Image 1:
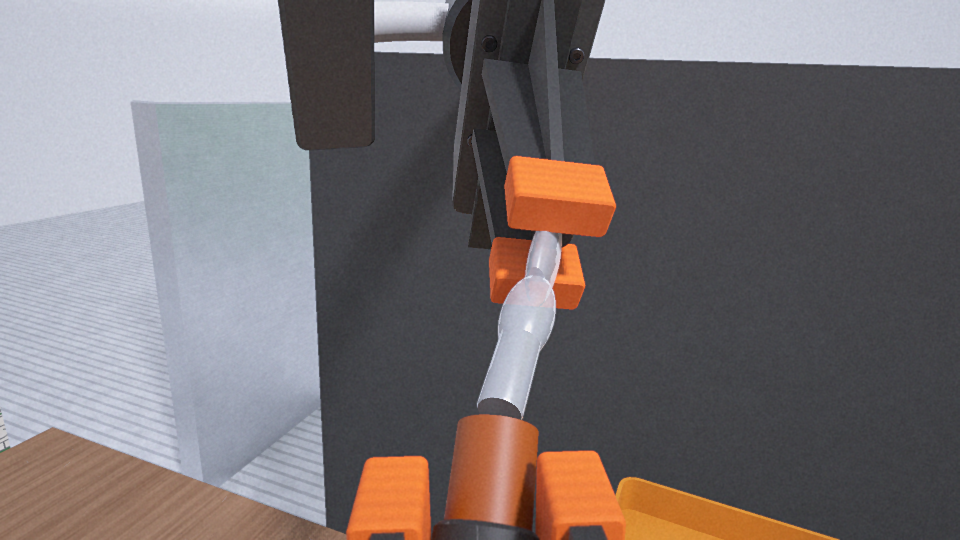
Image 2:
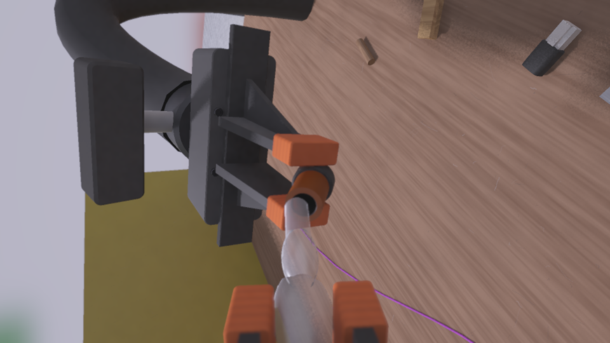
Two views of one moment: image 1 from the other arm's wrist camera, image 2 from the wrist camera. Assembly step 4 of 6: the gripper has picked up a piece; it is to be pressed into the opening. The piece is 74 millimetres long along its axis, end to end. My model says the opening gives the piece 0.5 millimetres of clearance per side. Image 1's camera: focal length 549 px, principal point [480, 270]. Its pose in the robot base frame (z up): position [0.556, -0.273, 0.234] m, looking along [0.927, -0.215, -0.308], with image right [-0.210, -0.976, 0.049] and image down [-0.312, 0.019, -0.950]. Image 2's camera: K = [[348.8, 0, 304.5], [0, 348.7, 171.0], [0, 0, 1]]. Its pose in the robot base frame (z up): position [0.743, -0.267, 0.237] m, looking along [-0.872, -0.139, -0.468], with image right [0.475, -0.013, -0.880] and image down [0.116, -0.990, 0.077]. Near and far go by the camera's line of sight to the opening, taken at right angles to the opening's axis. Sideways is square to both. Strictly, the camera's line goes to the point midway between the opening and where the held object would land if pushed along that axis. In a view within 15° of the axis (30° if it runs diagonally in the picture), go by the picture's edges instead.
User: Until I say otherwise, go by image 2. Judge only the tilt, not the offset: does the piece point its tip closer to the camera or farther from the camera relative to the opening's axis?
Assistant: closer
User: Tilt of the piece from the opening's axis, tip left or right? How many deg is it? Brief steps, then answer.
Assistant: Tip at [296, 206]
30 mm back along its center line: [301, 273]
If it were straight, that would be at [272, 257]
The difference has a component of 33.4 px right
At about 3.58 px/mm, that's 33.4 / 3.58 = 9.3 mm
Its tail end leans asin(9.3 / 30) = 18° that way, so its tip points left
=> left, 18 degrees
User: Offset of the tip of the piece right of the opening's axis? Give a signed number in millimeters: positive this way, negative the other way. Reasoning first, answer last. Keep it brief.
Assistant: Tip at [296, 206], opening at [303, 205]
Gap along the axis ≈ 2.1 mm
Pushed straight in, it lands at [297, 203]
Its miss has a component of 6.1 px left
Scale that way ≈ 2.78 px/mm
Offset = 6.1 / 2.78 = 2.2 mm
=> -2.2
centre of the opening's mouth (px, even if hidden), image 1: [497, 428]
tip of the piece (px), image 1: [499, 412]
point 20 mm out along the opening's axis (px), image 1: [508, 325]
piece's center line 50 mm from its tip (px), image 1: [549, 241]
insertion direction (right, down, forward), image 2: [0.20, -0.38, 0.90]
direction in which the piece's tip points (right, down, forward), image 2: [-0.07, -0.55, 0.83]
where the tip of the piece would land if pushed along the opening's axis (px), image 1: [498, 424]
